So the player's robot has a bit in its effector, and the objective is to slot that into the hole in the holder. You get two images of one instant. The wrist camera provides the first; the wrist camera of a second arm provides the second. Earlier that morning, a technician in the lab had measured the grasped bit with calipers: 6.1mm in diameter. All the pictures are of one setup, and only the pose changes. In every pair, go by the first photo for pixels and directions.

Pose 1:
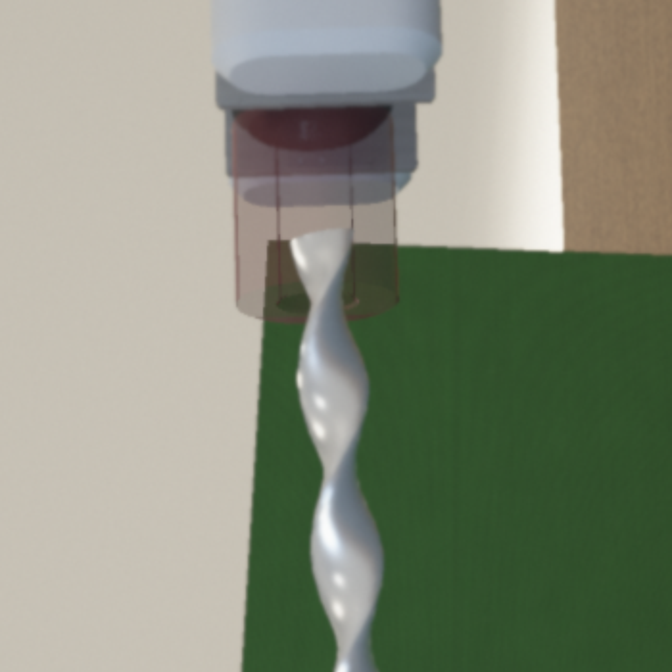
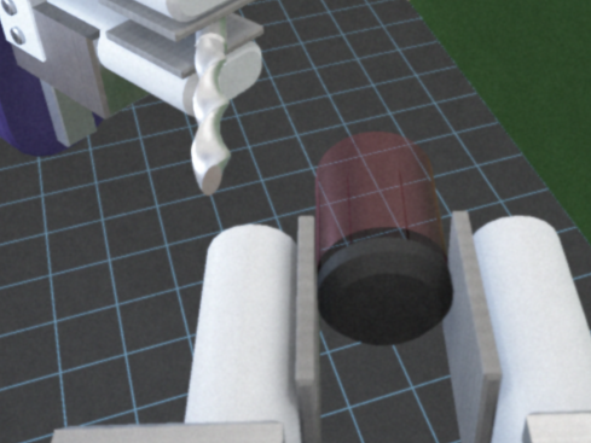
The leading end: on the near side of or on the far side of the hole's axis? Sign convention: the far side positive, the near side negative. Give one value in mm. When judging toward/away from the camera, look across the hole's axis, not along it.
-25

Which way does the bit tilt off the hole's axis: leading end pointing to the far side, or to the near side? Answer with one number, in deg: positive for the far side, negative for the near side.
6
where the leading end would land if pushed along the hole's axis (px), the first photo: (321,230)
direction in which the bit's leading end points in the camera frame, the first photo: [-0.07, -0.98, 0.18]

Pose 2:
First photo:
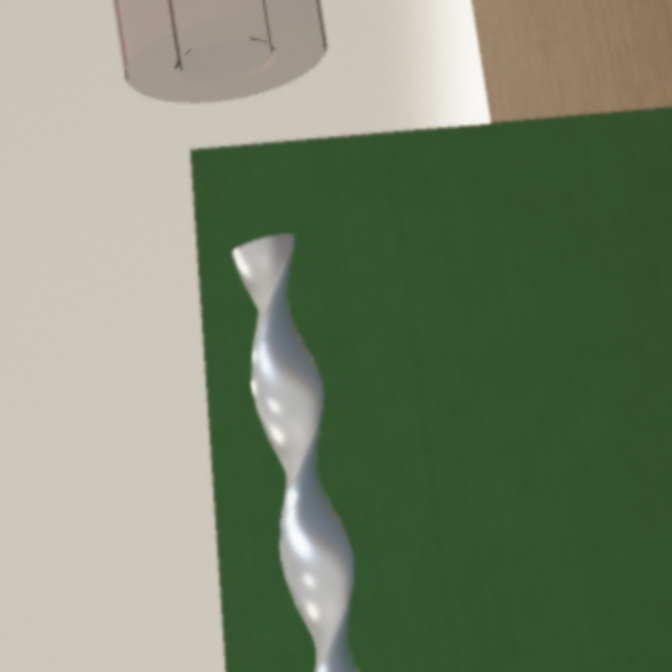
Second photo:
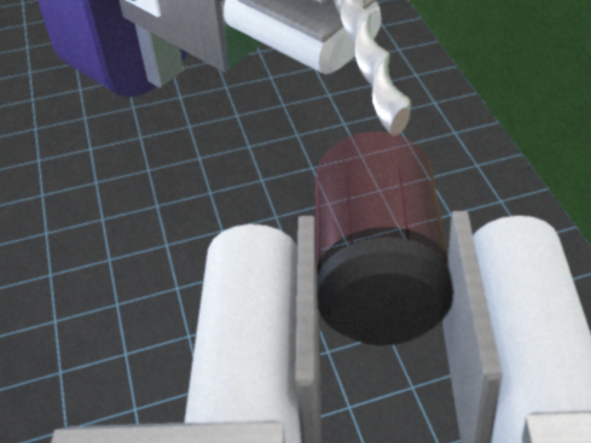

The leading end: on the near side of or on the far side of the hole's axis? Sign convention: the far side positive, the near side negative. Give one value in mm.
5

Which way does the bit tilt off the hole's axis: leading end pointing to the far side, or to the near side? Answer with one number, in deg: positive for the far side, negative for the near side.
9
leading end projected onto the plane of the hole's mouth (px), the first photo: (237,83)
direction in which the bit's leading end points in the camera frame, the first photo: [-0.16, -0.97, 0.19]

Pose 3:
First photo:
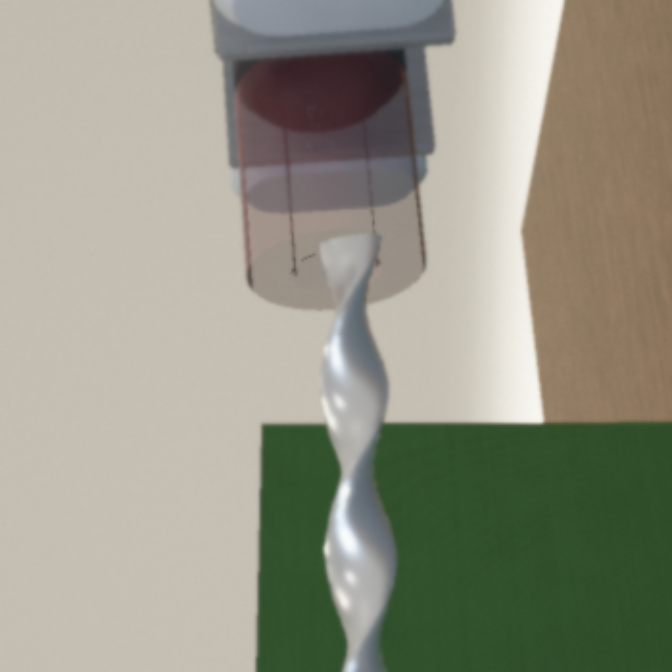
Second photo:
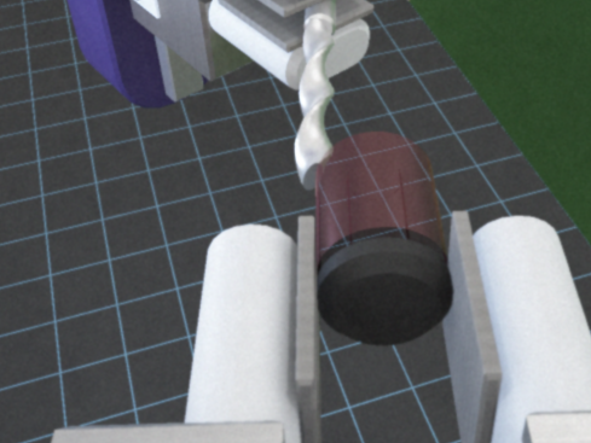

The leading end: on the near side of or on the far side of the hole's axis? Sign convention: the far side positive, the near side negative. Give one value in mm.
-9

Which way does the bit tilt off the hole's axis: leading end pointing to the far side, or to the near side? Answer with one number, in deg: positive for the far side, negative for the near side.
-2
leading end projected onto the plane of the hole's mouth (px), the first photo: (347,226)
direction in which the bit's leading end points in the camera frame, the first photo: [-0.02, -0.98, 0.21]
